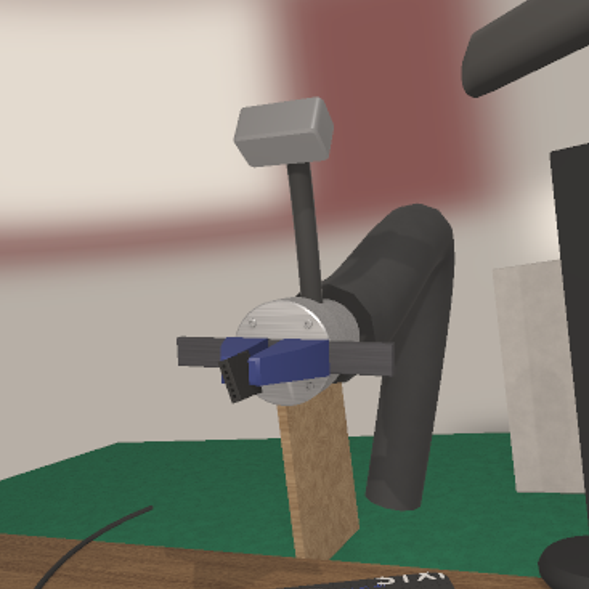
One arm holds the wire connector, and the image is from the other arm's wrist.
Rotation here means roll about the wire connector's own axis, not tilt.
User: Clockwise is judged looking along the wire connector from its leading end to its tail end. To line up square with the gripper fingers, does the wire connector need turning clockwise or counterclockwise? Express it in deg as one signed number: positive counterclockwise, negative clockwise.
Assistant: -19
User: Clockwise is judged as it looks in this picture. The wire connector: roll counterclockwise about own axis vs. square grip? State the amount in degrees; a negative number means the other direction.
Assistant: 19
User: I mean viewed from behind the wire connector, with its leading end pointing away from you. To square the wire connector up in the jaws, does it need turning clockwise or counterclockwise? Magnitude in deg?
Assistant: 19° counterclockwise
